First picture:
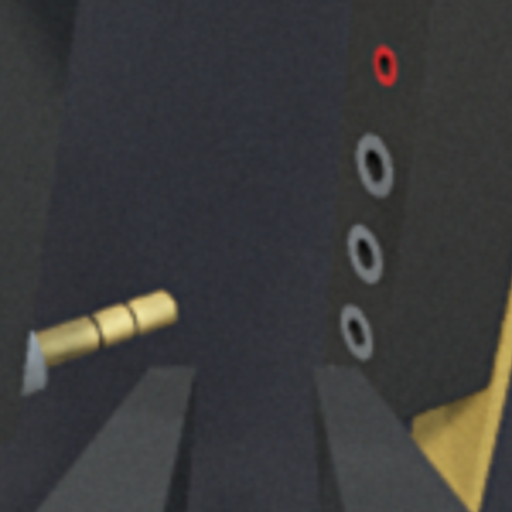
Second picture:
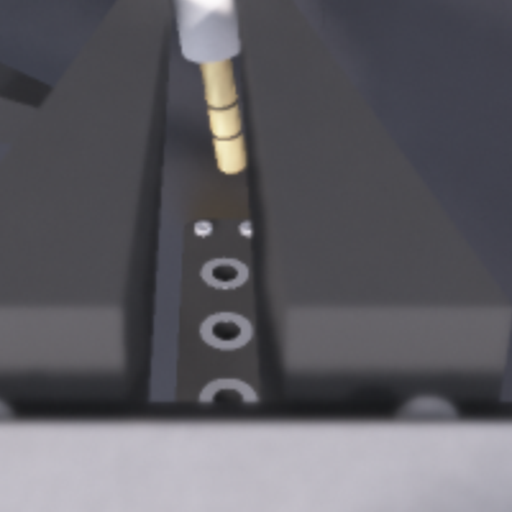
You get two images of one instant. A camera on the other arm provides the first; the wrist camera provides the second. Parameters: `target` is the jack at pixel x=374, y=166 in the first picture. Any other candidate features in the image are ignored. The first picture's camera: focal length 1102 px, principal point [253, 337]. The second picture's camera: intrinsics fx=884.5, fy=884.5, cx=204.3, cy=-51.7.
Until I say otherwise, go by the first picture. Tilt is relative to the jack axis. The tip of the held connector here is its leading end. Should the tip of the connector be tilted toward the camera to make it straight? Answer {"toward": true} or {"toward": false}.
{"toward": true}
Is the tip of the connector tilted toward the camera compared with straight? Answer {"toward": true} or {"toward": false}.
{"toward": false}
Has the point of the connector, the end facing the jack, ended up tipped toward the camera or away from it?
Away from it
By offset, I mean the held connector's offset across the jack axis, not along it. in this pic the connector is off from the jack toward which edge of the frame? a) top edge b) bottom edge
b
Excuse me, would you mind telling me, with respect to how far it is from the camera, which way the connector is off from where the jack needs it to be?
Too far from the camera
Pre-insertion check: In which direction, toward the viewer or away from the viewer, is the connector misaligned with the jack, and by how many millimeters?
Away from the viewer, 13 mm
